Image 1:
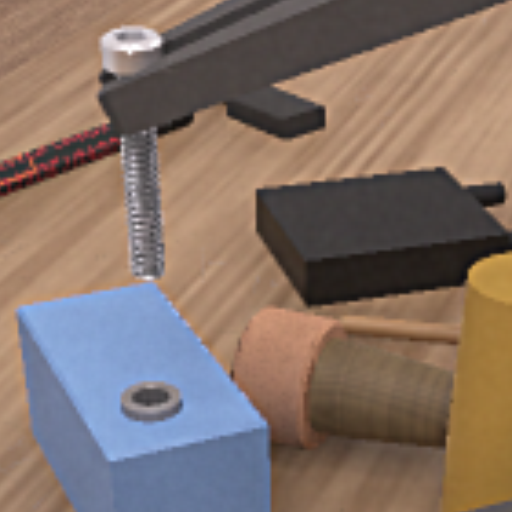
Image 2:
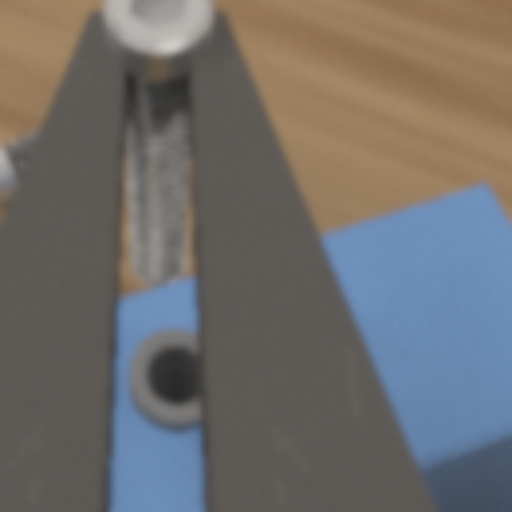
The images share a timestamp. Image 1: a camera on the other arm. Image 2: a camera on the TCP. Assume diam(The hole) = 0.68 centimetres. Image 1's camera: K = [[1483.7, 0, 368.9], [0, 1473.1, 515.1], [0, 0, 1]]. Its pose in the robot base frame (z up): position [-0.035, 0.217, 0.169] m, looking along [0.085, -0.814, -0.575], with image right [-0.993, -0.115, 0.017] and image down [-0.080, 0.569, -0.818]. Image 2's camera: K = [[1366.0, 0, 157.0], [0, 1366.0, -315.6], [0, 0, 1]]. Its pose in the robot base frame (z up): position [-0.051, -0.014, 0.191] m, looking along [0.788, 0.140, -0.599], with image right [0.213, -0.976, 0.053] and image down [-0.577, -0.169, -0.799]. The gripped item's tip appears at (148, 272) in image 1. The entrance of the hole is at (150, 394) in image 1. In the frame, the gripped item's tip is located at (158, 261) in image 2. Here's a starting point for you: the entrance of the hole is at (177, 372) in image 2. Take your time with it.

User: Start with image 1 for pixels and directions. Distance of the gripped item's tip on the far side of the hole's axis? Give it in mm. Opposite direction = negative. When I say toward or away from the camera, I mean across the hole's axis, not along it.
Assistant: -3.6
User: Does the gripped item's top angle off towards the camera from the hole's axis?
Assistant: Yes
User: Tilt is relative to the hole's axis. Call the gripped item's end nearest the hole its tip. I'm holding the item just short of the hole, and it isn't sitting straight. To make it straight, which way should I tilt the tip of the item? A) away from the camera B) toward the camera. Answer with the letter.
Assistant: B
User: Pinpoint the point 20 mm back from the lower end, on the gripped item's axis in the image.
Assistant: (140, 162)
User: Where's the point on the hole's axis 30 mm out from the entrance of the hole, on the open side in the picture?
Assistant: (138, 241)
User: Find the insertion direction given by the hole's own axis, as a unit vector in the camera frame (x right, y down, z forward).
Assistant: [-0.02, 0.82, 0.57]
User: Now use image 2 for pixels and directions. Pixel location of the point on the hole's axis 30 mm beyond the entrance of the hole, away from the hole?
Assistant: (194, 226)
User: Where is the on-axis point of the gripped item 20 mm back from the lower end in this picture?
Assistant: (158, 146)
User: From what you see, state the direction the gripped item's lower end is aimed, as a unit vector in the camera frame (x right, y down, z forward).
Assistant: [0.00, 0.80, 0.61]
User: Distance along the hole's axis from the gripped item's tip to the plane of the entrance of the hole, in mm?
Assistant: 25.8 mm
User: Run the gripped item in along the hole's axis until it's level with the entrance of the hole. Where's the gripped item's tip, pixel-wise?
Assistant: (146, 384)
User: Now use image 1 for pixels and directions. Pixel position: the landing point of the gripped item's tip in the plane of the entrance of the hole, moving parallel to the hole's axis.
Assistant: (158, 404)
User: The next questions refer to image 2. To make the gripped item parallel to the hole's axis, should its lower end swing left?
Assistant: Yes
